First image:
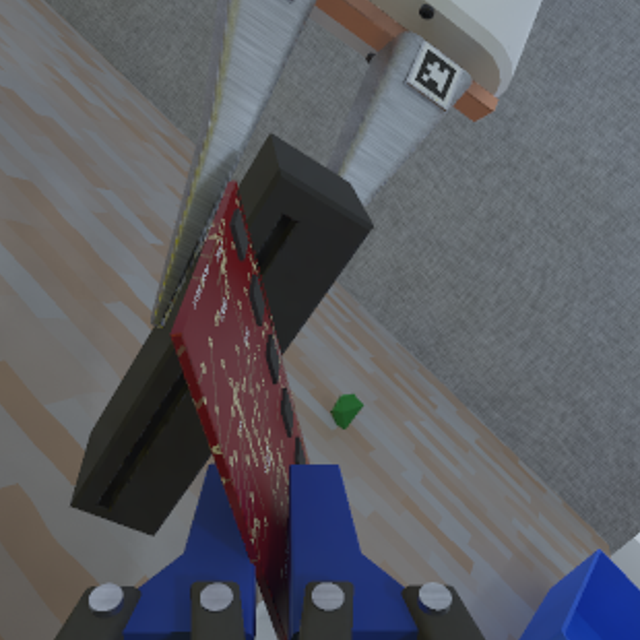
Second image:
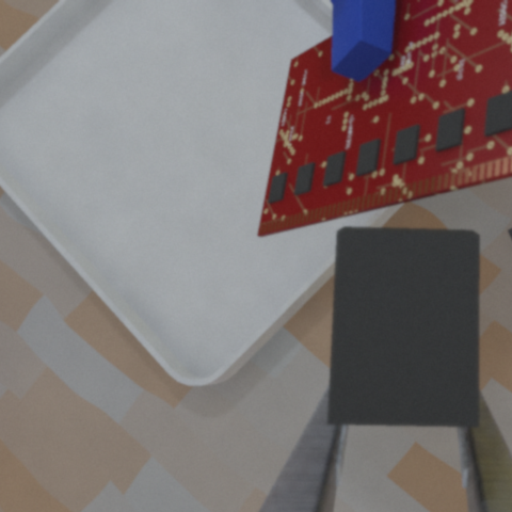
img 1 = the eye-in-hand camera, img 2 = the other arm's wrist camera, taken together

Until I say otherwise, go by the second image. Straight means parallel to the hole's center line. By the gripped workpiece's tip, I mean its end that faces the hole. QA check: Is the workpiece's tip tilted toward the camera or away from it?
The tip is tilted 3.8° toward the camera.
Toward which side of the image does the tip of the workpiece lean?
Left
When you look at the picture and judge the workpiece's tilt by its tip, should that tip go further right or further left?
The tip should go further right.
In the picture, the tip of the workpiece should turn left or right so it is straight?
right
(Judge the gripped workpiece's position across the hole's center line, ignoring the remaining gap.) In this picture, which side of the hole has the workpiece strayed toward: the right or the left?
It has strayed toward the left.
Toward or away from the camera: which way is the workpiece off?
Toward the camera
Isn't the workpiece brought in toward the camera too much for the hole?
Yes
